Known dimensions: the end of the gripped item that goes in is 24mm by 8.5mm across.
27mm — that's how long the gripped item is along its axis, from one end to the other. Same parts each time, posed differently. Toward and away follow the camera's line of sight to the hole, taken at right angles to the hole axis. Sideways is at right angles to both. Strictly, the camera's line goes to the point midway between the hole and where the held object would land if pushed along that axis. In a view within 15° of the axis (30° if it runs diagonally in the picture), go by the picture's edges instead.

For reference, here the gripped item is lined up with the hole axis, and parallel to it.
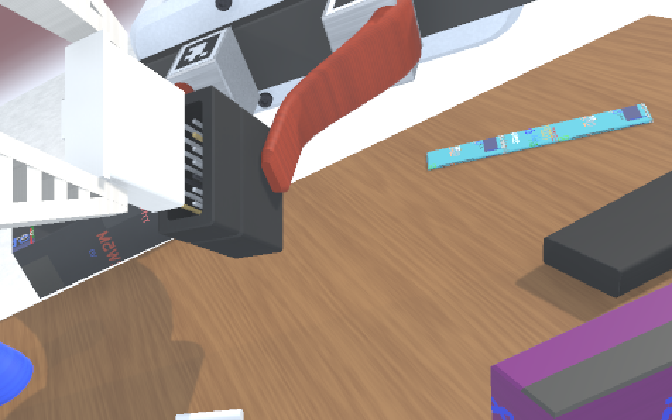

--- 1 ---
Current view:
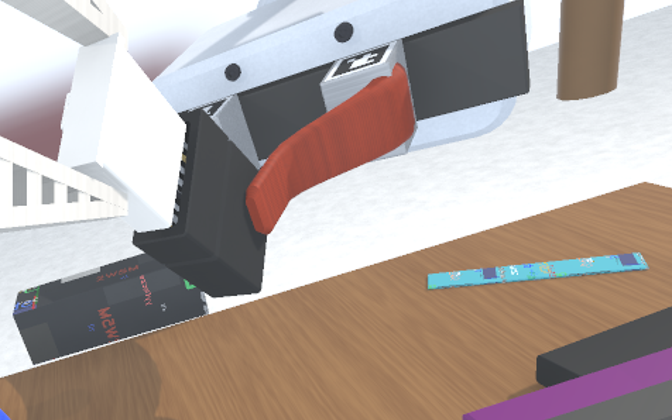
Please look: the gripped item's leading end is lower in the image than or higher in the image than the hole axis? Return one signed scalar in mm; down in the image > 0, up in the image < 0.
0.9
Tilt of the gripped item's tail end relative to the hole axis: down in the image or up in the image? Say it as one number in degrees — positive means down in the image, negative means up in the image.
-4
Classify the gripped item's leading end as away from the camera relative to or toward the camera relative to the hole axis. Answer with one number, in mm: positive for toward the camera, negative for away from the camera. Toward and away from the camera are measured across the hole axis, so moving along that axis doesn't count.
2.9
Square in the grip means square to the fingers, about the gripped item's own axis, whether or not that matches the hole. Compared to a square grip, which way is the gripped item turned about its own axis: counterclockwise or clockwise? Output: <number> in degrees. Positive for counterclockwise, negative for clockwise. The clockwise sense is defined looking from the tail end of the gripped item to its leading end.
-1
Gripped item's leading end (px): [162, 178]
